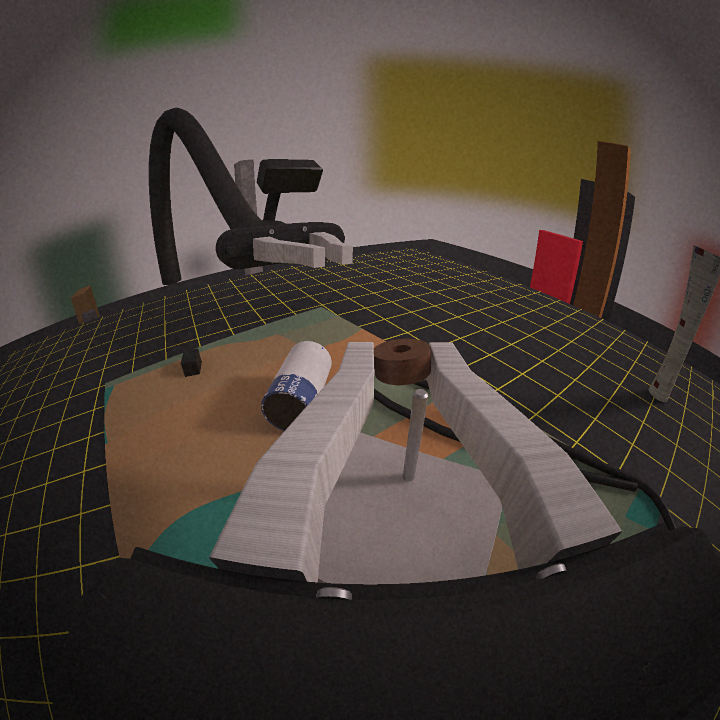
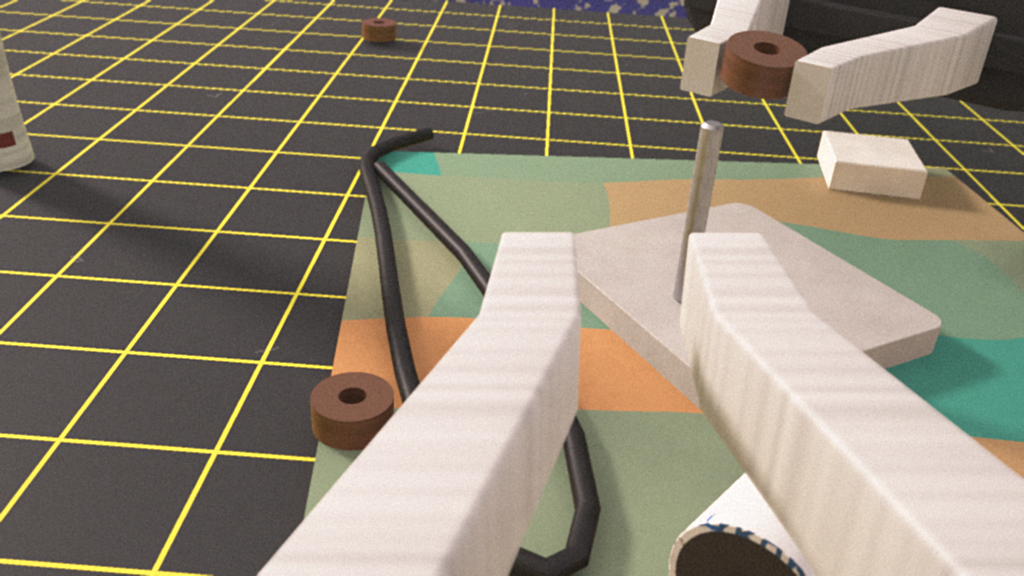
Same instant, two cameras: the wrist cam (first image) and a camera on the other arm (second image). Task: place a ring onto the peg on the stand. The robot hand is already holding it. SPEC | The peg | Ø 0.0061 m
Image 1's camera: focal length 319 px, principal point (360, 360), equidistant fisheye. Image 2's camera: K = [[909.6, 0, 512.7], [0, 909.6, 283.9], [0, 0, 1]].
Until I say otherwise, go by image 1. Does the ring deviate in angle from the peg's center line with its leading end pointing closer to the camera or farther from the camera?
Closer

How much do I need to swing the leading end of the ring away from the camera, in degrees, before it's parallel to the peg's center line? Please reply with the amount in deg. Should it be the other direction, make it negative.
7

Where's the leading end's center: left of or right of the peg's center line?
Left

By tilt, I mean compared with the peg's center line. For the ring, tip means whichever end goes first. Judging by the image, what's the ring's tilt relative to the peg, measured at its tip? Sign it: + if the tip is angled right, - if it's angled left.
9°

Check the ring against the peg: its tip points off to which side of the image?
Right

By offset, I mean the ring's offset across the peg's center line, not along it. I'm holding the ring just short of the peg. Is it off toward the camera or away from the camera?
It's off toward the camera.
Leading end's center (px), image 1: (403, 372)
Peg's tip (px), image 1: (420, 392)
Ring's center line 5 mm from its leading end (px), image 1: (401, 359)
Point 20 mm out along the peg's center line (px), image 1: (426, 348)
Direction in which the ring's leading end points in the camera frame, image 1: [0.14, 0.91, 0.38]
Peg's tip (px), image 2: (713, 123)
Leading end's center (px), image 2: (758, 80)
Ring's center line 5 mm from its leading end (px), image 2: (763, 63)
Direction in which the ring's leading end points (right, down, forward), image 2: [-0.07, 0.75, 0.66]
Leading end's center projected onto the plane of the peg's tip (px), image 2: (749, 126)
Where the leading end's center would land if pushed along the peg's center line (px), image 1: (400, 399)

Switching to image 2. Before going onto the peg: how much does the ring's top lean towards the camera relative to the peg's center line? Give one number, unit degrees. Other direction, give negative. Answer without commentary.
11

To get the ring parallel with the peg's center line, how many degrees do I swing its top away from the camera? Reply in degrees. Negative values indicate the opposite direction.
11
